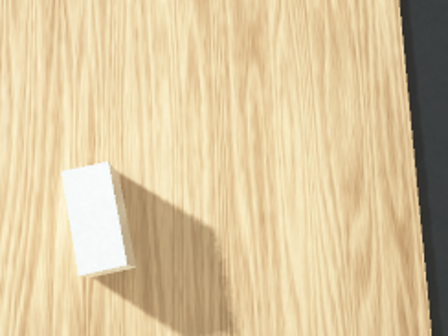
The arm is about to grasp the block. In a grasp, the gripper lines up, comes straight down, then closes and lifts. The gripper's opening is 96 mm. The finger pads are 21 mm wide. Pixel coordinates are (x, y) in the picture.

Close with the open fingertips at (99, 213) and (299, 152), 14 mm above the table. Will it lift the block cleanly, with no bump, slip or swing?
No
